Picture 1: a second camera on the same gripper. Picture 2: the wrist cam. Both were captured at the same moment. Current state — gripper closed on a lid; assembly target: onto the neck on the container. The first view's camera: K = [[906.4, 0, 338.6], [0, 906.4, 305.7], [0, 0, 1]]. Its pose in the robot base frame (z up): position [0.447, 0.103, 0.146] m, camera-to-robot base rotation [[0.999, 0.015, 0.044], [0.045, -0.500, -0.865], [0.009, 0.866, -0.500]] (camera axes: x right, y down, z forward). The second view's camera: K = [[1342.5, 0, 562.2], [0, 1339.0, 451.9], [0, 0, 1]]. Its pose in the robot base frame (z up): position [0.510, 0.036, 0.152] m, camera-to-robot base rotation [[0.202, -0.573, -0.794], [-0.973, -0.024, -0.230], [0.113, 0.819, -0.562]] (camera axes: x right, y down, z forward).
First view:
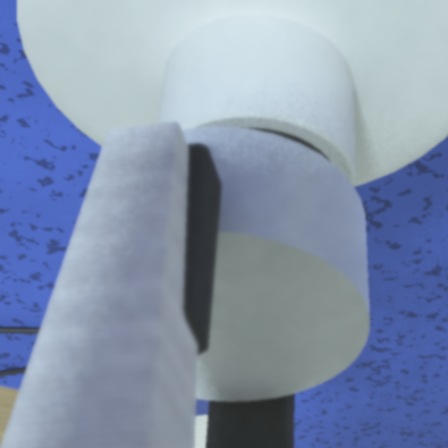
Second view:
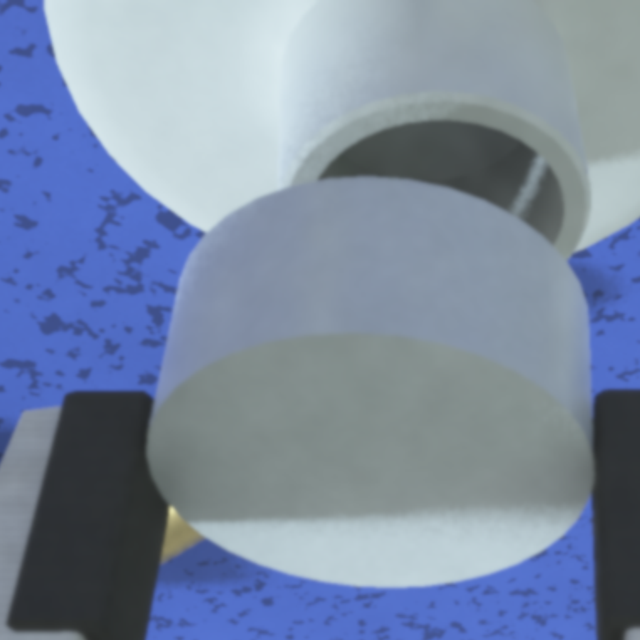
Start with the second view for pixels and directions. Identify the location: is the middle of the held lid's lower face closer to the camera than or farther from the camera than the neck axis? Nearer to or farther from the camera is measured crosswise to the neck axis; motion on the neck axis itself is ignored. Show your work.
The second view: leading end at (386, 325), neck at (437, 218)
The first view: leading end at (230, 225), neck at (255, 182)
Let g be the gap along the axis, d the offset away from the second view's camera, and s the offset to the right in the second view
s ≈ -4.0 mm
In the second view it looks 7.0 mm out along the axis: 0.71 g + 0.7 d + 0.02 s = 7.0
In the first view it looks -2.3 mm across the axis (right is positive): -0.98 d + 0.22 s = -2.3
Solving: g = 8.5 mm, d = 1.4 mm
Answer: Farther
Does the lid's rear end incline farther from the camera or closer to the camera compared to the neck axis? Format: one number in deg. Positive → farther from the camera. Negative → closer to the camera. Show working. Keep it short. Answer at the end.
If it were straight, the lid would be seen about 50° from end-on
It's seen about 49° from end-on
Its rear end leans 50 - 49 = 1° closer to the camera, so its leading end points farther from the camera
Answer: -1
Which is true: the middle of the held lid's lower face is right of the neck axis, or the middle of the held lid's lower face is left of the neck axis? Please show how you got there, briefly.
Leading end at (386, 325), neck at (437, 218)
Gap along the axis ≈ 8.4 mm
Pushed straight on, it lands at (382, 236)
Its miss has a component of 56.6 px left
Scale that way ≈ 14.04 px/mm
Offset = 56.6 / 14.04 = 4.0 mm
Answer: Left
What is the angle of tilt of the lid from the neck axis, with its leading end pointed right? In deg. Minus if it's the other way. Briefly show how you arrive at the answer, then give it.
Leading end at (386, 325)
10 mm back along its center line: (377, 443)
If it were straight, that would be at (392, 444)
The difference has a component of 15.5 px left
At about 15.72 px/mm, that's 15.5 / 15.72 = 1.0 mm
Its rear end leans asin(1.0 / 10) = 6° that way, so its leading end points right
Answer: 6
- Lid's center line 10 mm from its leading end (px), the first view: (224, 304)
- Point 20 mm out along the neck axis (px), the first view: (247, 343)
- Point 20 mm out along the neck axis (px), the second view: (456, 447)
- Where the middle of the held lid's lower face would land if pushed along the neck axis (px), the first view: (234, 160)
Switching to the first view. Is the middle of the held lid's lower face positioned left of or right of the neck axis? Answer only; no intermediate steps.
Left
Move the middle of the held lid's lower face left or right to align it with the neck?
Right
